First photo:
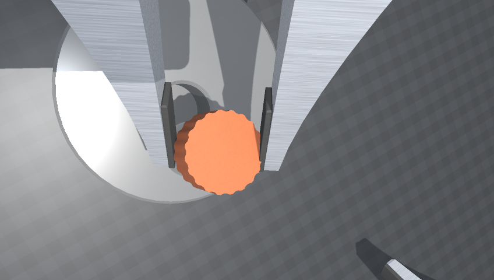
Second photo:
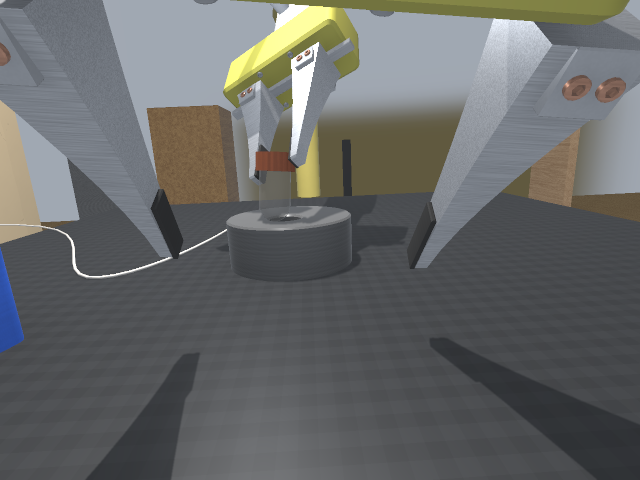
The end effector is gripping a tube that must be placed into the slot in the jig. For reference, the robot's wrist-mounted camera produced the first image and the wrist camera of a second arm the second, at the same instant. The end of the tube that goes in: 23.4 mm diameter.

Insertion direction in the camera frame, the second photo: [0.04, 0.97, 0.24]
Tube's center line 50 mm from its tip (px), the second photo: (275, 154)
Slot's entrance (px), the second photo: (285, 217)
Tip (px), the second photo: (274, 221)
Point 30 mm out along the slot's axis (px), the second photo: (282, 180)
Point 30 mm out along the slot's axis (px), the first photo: (202, 117)
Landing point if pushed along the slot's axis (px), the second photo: (274, 221)
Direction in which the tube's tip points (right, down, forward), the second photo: [-0.04, 0.98, 0.17]
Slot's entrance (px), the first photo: (182, 113)
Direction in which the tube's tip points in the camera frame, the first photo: [-0.42, -0.01, 0.91]
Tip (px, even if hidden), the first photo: (181, 148)
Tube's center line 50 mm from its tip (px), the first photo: (224, 152)
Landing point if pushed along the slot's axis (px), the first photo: (181, 148)
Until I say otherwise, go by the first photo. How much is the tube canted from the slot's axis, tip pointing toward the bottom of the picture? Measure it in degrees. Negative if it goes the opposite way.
6
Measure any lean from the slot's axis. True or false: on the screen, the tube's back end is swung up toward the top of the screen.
True
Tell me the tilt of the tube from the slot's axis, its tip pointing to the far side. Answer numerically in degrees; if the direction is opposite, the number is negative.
-1
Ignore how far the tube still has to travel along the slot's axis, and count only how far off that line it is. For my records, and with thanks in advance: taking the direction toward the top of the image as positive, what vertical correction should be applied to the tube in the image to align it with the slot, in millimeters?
+14.7 mm
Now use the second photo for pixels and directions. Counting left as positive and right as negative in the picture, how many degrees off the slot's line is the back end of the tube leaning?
-5°
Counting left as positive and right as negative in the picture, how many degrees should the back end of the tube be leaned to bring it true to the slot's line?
5°
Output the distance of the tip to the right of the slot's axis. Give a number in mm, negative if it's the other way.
-8.3
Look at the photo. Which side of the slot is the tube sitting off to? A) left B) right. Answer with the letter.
A
